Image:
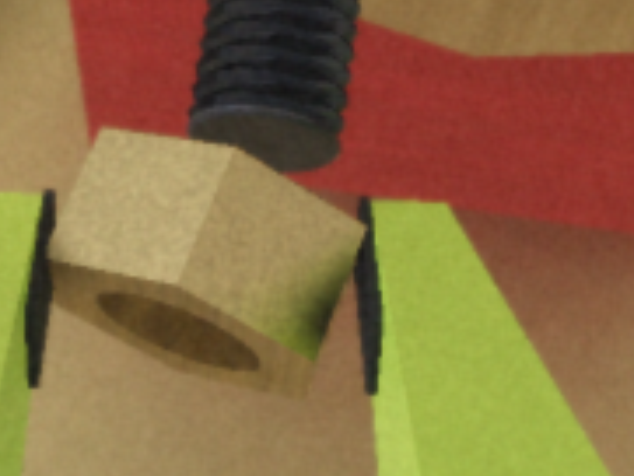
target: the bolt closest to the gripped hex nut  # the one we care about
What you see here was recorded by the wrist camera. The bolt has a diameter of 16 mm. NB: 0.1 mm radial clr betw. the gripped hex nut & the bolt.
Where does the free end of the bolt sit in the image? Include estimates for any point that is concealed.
(262, 145)

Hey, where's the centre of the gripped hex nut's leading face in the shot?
(232, 201)

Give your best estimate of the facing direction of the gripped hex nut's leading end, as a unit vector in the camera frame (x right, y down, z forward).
[0.36, -0.86, 0.37]

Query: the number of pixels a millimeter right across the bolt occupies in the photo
10.2

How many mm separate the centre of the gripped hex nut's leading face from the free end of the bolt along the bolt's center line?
8 mm

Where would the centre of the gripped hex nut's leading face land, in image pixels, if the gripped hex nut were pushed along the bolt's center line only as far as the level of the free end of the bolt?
(244, 123)

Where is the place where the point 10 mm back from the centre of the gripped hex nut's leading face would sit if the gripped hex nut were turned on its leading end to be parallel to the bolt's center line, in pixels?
(216, 303)

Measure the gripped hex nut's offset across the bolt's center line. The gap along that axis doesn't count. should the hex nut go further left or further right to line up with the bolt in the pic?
further right

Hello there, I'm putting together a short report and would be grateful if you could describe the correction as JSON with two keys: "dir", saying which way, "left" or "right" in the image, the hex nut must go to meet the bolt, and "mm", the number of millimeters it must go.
{"dir": "right", "mm": 2}

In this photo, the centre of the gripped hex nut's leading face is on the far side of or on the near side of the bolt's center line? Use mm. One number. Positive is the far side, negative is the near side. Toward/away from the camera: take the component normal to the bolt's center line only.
-5

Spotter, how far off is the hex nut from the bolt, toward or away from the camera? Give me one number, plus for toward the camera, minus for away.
+5 mm
